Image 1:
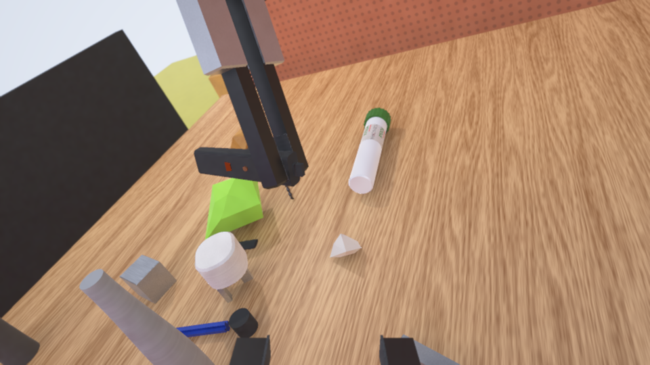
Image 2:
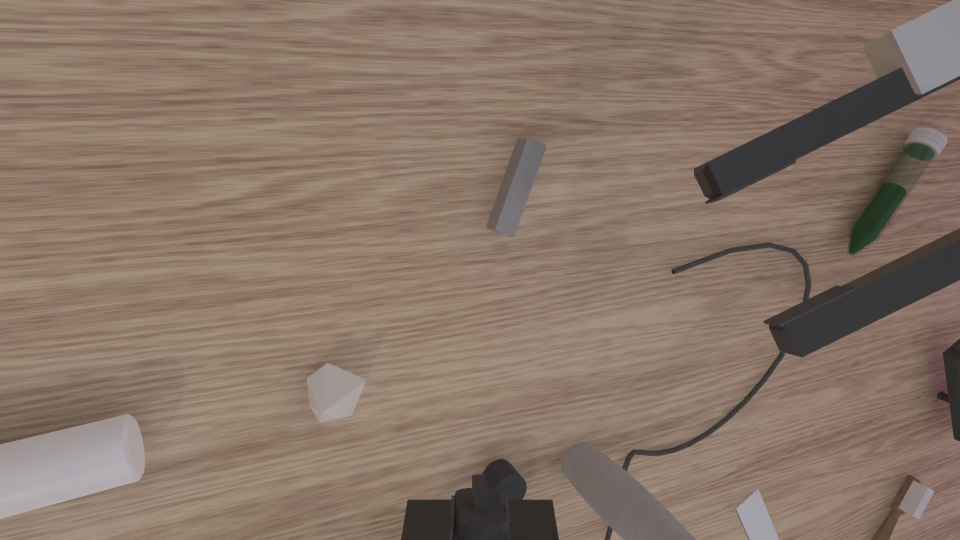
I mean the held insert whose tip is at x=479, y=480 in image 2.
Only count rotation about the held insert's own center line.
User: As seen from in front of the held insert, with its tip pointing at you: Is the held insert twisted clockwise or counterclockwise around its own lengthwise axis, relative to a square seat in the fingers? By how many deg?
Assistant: counterclockwise, 7 deg
